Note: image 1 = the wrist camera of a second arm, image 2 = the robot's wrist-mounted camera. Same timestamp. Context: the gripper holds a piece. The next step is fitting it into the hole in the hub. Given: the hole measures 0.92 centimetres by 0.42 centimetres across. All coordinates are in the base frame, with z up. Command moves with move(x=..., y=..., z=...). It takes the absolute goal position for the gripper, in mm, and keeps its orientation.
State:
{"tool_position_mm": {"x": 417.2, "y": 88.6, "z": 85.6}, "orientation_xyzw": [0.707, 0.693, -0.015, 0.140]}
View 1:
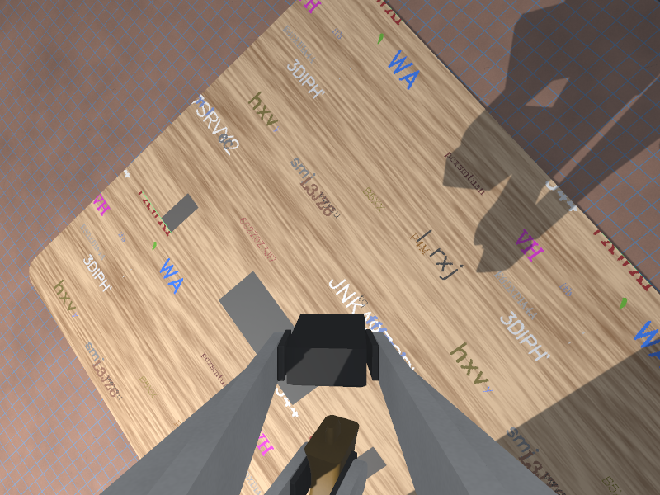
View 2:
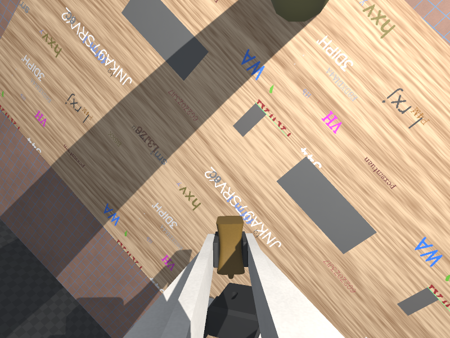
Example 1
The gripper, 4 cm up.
move(x=417.2, y=88.6, z=125.6)
